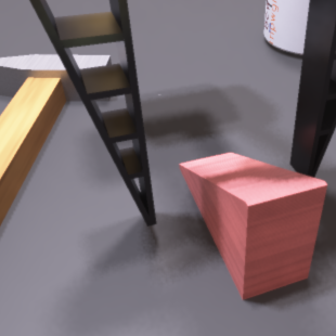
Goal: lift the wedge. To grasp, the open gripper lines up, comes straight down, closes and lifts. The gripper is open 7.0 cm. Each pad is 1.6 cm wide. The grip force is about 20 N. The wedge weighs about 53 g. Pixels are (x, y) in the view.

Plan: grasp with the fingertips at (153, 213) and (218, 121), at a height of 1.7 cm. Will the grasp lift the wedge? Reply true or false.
false
